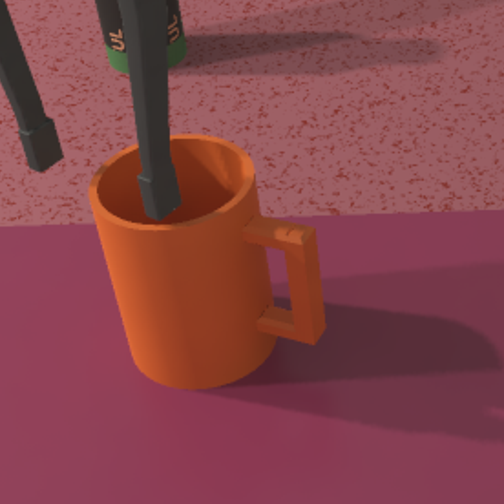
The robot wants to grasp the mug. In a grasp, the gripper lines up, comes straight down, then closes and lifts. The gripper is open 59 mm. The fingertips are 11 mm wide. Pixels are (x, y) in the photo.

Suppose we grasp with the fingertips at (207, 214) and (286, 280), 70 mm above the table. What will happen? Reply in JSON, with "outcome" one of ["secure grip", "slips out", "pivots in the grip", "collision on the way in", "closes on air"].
{"outcome": "secure grip"}
